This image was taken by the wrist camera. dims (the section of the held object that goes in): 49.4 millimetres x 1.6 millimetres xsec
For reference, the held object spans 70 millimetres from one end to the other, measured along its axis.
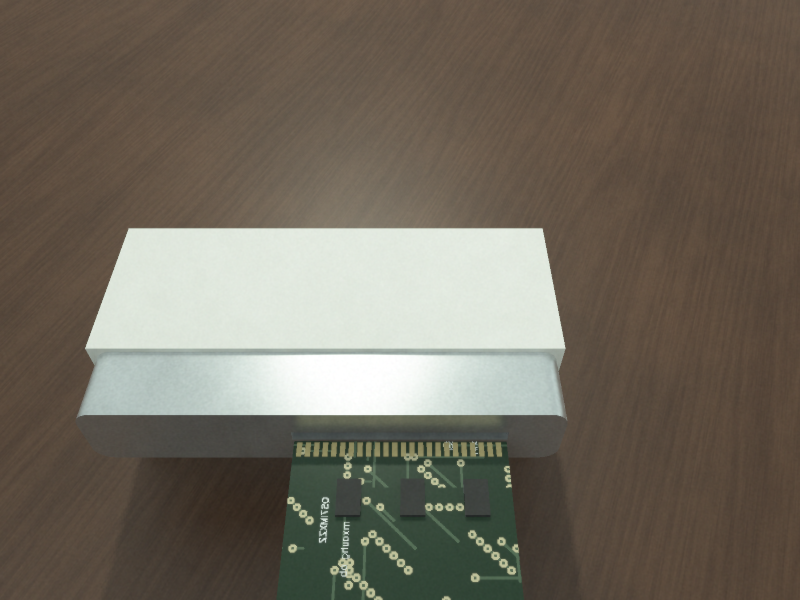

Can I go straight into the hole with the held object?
Yes. It's lined up and straight, so slide it straight in.

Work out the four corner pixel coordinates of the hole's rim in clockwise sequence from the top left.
(291, 432), (508, 432), (507, 439), (292, 439)

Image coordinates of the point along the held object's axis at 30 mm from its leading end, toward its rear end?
(400, 572)

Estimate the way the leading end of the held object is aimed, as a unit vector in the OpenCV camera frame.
[0.00, -0.76, 0.65]

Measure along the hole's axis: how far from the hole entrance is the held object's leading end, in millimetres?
1.9 mm

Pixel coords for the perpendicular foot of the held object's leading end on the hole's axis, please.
(399, 443)

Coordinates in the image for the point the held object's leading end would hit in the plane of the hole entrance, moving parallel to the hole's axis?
(400, 435)
